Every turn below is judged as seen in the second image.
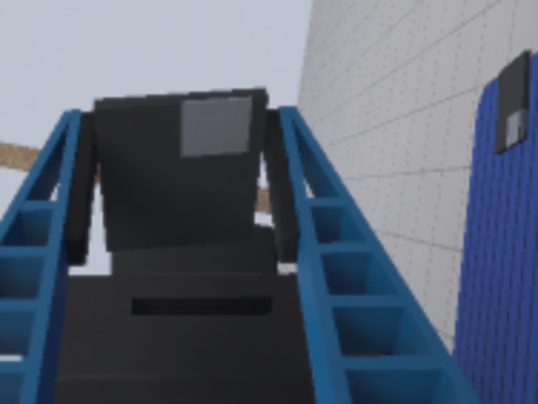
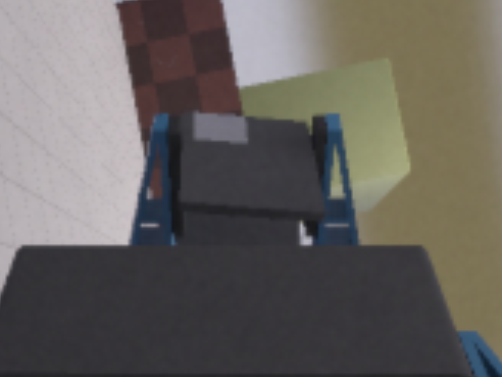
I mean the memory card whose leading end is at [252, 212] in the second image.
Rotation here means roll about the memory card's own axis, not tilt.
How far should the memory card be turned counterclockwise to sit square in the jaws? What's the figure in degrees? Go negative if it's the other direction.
6
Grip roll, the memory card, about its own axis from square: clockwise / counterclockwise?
Clockwise
